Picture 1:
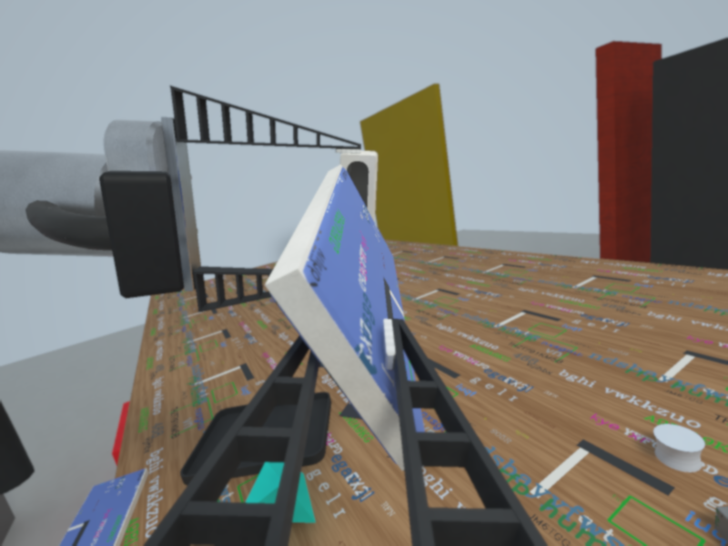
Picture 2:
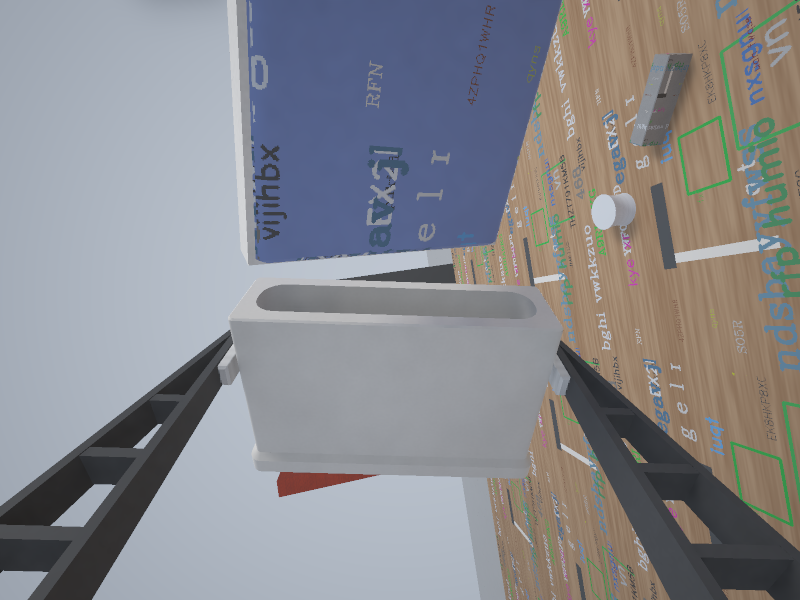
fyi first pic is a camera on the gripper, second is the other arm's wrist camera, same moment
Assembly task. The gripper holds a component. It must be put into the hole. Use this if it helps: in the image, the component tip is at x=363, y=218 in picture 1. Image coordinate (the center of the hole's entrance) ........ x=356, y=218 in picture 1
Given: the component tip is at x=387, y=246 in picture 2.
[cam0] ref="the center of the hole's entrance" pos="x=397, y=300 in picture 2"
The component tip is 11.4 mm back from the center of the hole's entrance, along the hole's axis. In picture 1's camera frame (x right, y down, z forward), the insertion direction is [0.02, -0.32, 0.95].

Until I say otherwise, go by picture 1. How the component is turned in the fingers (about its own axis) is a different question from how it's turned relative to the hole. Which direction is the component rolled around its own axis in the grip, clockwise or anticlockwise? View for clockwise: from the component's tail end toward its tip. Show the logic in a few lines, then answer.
Across its tip, its midline runs from x=357, y=221 to x=369, y=215
Square in the fingers, that would run from x=356, y=218 to x=369, y=219
So it's rolled about 30° anticlockwise
Answer: anticlockwise

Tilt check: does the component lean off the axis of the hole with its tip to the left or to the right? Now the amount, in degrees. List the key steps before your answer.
Tip at x=363, y=218
50 mm back along its center line: x=362, y=255
If it were straight, that would be at x=360, y=242
The difference has a component of 2.1 px to the right
At about 2.52 px/mm, that's 2.1 / 2.52 = 0.8 mm
Its tail end leans asin(0.8 / 50) = 1° that way, so its tip points to the left
Answer: 1° left

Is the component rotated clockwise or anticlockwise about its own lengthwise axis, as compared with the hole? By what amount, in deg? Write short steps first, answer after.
Across its tip, its midline runs from x=357, y=221 to x=369, y=215
Matched to the hole, that would run from x=356, y=218 to x=369, y=219
So it's rolled about 30° anticlockwise
Answer: 30° anticlockwise

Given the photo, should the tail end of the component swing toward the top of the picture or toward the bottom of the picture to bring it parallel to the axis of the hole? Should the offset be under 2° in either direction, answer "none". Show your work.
Tip at x=363, y=218
50 mm back along its center line: x=362, y=255
If it were straight, that would be at x=360, y=242
The difference has a component of 13.5 px toward the bottom of the picture
At about 2.43 px/mm, that's 13.5 / 2.43 = 5.6 mm
Its tail end leans asin(5.6 / 50) = 6° that way, so its tip points toward the top of the picture
Answer: up

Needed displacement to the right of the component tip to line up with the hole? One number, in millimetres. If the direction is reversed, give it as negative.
-4.1

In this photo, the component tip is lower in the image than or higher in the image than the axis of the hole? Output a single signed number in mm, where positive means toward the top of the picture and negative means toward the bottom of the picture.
2.3
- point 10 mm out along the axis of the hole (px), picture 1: x=355, y=222
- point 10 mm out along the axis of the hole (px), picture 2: x=398, y=260
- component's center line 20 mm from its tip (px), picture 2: x=401, y=151
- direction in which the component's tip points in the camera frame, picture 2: [-0.14, 0.87, 0.47]
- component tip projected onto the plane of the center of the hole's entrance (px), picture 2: x=387, y=291
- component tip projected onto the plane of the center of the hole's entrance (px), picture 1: x=363, y=214
